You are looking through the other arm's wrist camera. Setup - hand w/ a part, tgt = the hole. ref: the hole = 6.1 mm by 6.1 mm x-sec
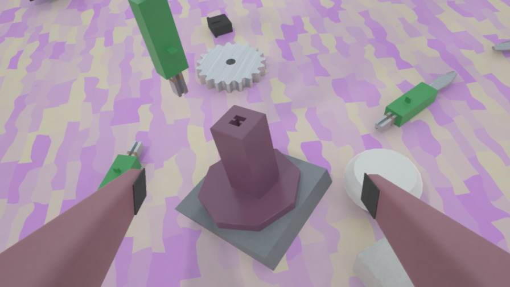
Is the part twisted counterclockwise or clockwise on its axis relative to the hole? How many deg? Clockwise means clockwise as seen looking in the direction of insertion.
Unclear from this view: probably between 29° clockwise and 3° counterclockwise. A closer look or another angle would help.
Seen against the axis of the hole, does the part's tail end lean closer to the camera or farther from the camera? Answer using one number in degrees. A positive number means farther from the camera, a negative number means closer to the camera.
-2
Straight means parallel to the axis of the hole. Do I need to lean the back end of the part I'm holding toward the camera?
No.
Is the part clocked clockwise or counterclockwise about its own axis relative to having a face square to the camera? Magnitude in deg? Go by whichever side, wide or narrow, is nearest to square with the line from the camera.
Can't tell exactly from this view: probably between 15° counterclockwise and 47° counterclockwise. I'd look again from closer, or from another side.
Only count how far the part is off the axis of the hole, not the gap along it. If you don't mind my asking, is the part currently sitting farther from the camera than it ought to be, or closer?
farther
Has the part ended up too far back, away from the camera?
Yes
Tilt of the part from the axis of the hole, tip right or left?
Left
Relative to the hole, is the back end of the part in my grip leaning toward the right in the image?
Yes
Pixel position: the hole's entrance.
(237, 120)
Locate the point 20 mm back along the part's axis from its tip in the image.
(168, 57)
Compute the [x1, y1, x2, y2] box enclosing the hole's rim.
[229, 115, 245, 126]
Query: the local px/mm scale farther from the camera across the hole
1.4
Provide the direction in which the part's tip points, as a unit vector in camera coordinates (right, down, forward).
[0.15, 0.70, 0.70]
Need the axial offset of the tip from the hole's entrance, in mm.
8
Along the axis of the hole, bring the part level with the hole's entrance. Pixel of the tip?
(186, 106)
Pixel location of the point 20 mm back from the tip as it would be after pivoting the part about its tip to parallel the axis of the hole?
(166, 56)
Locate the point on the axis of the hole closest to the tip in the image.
(233, 107)
